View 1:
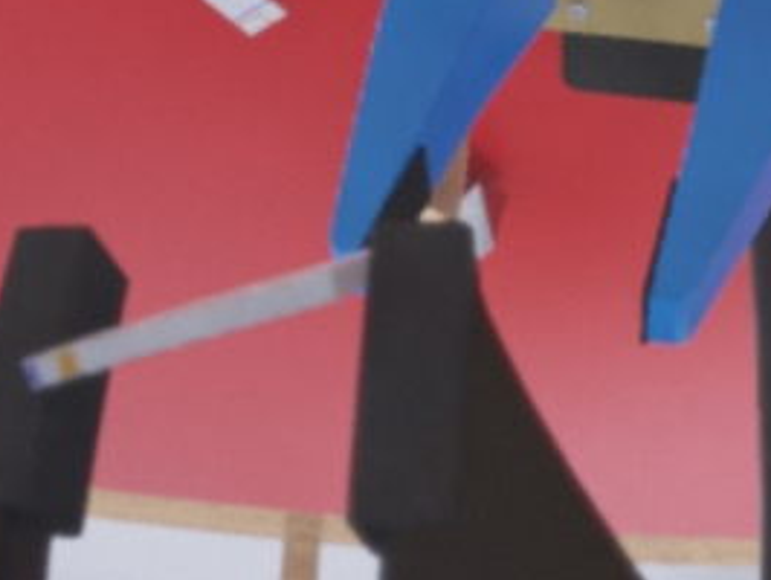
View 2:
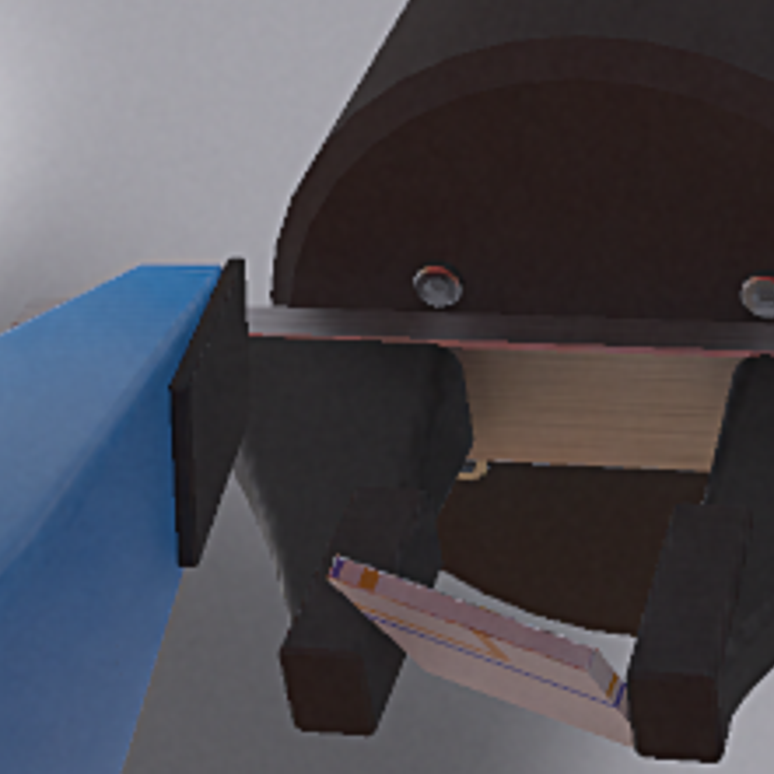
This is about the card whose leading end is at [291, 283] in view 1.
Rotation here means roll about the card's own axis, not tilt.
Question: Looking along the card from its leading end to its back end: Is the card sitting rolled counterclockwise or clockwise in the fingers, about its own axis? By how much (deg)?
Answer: Clockwise, 15°

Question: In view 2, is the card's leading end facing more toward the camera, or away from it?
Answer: Toward

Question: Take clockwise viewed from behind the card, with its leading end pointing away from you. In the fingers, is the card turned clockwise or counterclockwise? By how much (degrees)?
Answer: Counterclockwise, 15°
